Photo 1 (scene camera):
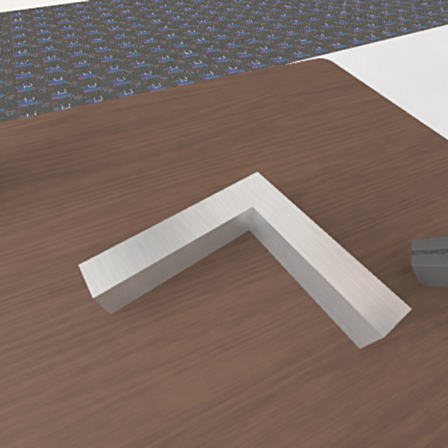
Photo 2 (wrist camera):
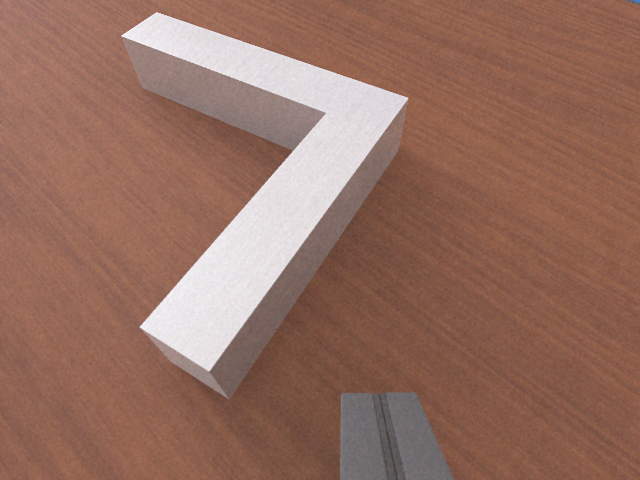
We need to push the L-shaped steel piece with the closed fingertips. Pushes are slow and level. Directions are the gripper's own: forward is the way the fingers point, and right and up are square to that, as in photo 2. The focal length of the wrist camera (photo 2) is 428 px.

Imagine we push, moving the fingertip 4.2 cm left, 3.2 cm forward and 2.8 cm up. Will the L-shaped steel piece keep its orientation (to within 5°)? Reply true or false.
false
